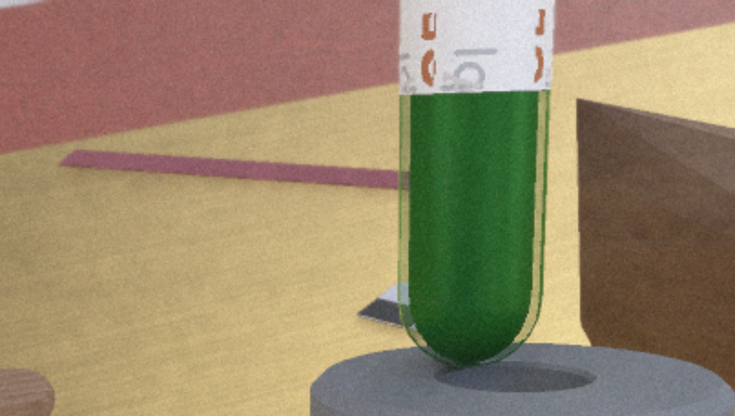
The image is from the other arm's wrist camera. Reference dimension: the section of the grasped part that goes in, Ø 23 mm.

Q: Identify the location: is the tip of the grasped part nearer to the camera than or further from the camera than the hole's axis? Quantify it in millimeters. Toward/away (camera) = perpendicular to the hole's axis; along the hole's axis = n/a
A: Further, 5.7 mm
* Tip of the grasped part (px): (467, 365)
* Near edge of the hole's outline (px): (514, 391)
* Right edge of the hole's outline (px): (590, 377)
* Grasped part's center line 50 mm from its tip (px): (475, 49)
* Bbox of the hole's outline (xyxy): [437, 362, 590, 391]
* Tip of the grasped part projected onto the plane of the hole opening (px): (467, 368)
